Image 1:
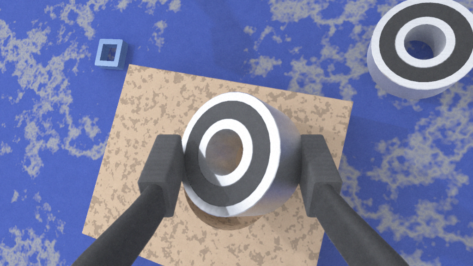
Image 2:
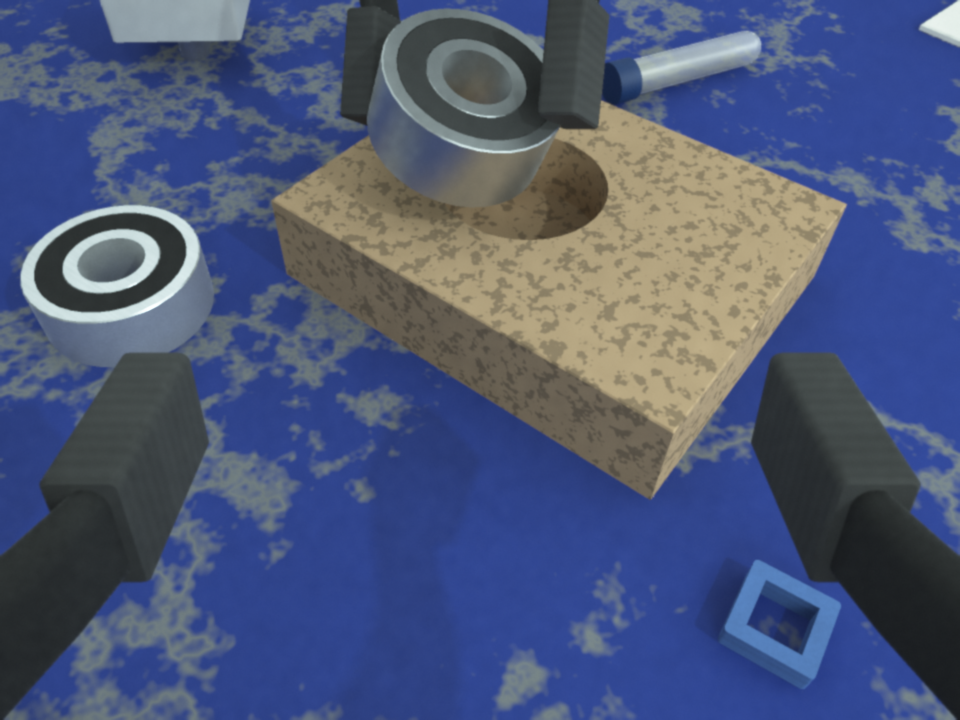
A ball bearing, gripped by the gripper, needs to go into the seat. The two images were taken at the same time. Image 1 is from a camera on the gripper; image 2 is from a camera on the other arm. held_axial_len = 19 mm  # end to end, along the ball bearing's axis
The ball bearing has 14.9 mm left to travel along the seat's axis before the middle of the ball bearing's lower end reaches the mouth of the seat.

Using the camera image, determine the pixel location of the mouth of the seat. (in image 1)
(227, 180)
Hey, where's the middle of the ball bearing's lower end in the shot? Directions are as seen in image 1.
(252, 159)
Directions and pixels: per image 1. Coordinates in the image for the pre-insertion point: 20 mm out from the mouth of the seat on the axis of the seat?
(210, 180)
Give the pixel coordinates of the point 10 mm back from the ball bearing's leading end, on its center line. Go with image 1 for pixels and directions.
(238, 155)
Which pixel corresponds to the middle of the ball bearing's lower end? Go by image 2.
(455, 135)
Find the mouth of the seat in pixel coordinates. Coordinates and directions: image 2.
(523, 183)
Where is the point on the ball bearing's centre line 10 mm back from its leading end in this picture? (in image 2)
(466, 105)
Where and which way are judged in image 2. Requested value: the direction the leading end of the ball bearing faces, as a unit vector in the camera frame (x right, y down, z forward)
[-0.28, 0.46, 0.84]
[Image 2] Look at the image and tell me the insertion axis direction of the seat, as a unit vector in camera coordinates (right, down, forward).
[-0.02, 0.65, 0.76]
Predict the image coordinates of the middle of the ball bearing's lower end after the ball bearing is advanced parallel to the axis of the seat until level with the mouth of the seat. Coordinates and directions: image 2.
(455, 185)
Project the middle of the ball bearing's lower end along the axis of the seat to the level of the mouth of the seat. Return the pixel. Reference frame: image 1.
(260, 161)
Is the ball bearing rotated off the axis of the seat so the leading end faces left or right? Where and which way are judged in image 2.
Left
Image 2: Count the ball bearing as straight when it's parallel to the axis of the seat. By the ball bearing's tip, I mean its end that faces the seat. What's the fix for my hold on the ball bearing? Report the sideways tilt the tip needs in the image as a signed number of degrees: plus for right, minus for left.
15°
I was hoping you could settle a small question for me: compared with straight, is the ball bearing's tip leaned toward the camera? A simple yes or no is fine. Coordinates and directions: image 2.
No
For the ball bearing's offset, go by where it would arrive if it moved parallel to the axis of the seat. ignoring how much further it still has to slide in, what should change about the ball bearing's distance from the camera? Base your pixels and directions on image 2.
make it farther
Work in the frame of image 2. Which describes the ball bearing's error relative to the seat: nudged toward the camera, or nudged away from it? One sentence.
It's nudged toward the camera.
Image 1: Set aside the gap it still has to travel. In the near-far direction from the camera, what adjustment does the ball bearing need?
Move it farther from the camera.
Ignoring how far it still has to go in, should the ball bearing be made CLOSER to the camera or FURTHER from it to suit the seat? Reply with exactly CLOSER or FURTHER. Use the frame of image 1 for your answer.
FURTHER
